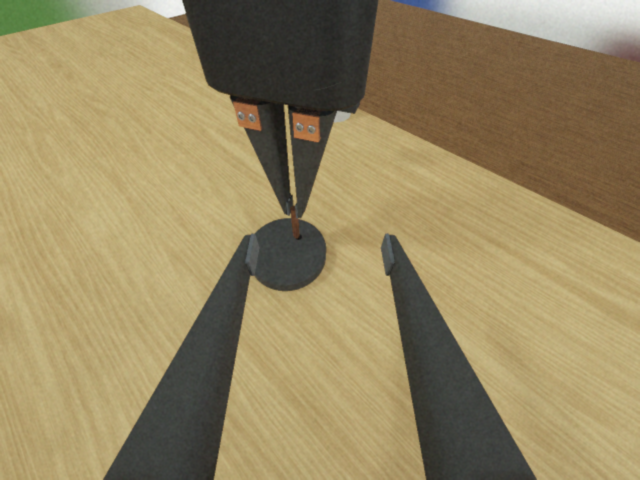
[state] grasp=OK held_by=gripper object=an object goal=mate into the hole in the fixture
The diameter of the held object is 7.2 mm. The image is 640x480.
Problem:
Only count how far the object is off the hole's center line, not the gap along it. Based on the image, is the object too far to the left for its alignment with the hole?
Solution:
Yes
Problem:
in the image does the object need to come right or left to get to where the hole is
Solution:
right
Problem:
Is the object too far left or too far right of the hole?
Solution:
left
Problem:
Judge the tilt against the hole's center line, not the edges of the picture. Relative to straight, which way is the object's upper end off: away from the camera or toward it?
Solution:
Its upper end is off away from the camera.
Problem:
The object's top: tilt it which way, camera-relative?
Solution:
Toward the camera.
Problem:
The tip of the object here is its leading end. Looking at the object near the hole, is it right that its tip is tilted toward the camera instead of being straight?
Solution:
Yes
